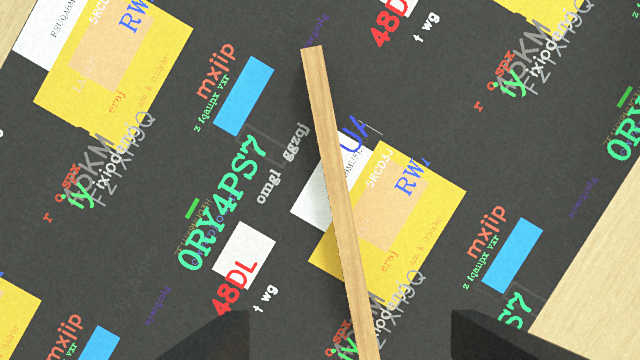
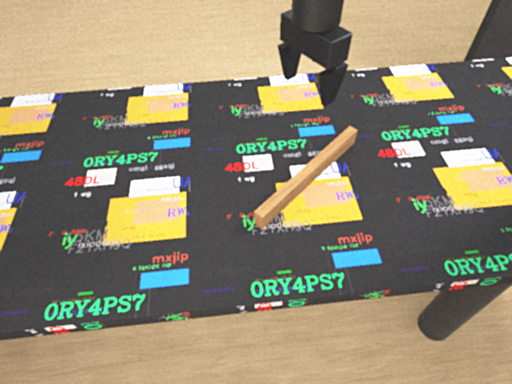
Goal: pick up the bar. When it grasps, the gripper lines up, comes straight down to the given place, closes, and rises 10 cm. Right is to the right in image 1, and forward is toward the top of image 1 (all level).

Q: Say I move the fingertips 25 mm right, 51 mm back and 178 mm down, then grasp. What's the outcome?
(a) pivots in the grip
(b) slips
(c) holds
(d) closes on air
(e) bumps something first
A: c
